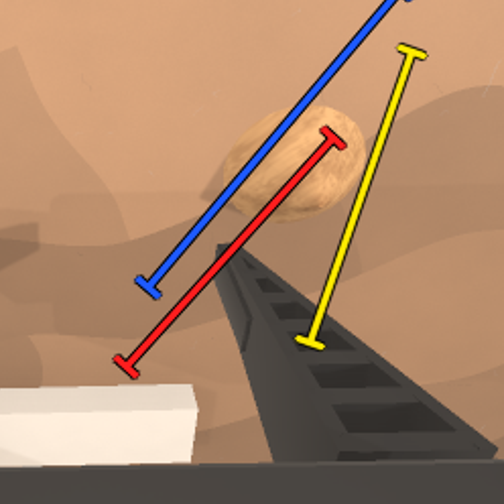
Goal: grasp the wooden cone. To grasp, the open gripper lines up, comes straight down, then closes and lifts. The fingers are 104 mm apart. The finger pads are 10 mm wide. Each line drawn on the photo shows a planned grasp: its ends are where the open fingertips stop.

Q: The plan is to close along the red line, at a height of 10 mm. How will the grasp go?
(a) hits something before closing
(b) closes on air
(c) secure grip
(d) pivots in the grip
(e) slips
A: e
